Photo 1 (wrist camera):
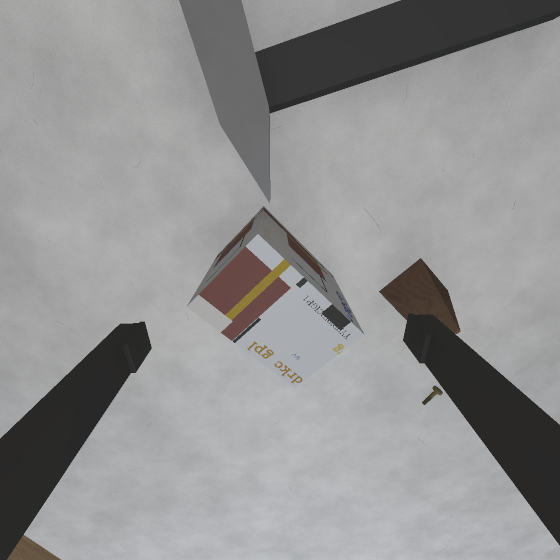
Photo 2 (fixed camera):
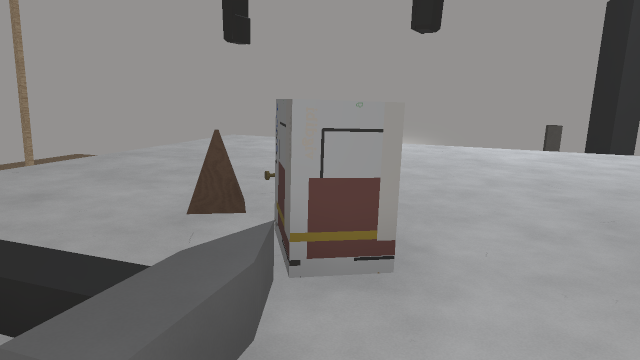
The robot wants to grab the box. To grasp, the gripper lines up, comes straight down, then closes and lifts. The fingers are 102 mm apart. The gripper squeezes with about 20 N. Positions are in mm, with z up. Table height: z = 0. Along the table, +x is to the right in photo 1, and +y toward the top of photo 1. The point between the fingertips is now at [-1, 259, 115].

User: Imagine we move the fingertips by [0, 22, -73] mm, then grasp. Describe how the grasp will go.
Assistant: It slips out as the fingers close.
